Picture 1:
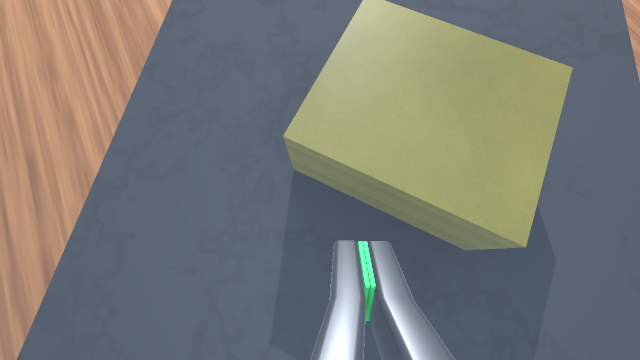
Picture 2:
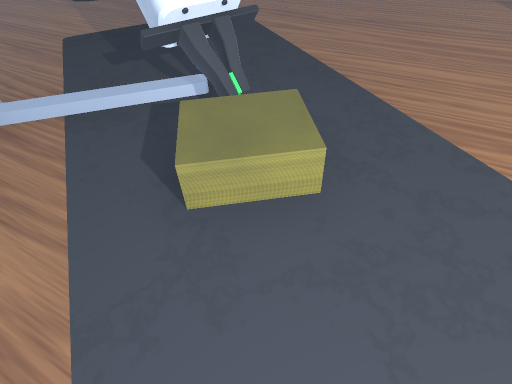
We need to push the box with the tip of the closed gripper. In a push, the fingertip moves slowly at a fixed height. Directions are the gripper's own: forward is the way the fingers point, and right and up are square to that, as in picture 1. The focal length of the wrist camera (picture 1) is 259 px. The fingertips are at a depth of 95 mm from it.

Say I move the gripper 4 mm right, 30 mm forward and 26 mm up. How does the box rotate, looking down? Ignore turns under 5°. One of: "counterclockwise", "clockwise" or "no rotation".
clockwise
